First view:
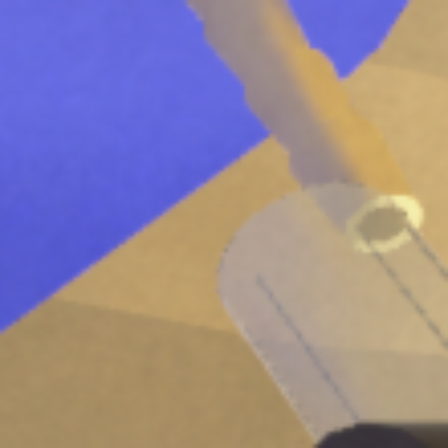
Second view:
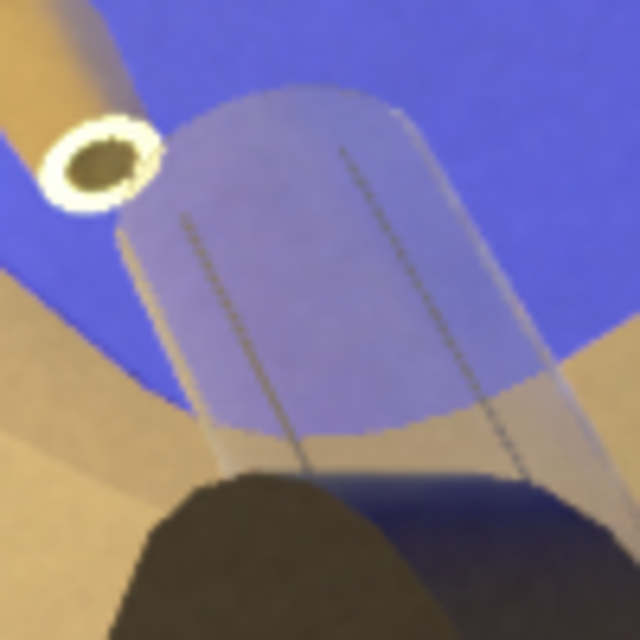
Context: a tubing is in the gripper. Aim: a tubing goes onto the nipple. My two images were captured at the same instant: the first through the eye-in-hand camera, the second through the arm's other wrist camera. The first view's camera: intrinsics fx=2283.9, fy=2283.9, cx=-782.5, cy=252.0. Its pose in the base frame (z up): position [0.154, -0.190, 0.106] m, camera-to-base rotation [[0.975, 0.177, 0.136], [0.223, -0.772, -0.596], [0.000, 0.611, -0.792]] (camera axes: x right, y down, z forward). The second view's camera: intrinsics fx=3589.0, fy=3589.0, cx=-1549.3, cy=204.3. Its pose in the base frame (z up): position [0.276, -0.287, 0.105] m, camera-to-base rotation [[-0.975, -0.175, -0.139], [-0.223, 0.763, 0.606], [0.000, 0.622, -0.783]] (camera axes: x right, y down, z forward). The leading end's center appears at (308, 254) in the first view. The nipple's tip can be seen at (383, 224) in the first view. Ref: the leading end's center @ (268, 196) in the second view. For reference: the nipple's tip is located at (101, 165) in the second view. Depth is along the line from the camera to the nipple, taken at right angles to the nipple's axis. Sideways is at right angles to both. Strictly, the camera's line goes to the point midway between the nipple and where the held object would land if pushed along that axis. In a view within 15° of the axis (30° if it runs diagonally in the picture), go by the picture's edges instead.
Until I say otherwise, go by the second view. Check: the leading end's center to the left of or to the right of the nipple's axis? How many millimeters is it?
right, 3.2 mm
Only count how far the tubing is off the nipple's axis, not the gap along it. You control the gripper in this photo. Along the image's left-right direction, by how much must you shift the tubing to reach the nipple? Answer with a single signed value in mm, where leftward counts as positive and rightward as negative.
+3.2 mm
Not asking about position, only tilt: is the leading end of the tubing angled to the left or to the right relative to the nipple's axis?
right
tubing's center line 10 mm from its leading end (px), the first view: (419, 405)
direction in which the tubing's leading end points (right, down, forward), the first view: [-0.06, -0.60, 0.80]
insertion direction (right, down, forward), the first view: [0.00, -0.61, 0.79]
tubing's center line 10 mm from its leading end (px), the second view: (398, 443)
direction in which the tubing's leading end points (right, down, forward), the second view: [0.06, -0.63, 0.77]
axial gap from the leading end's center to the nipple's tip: 1.8 mm
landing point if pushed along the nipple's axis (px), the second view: (243, 157)
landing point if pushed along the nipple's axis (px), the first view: (292, 229)
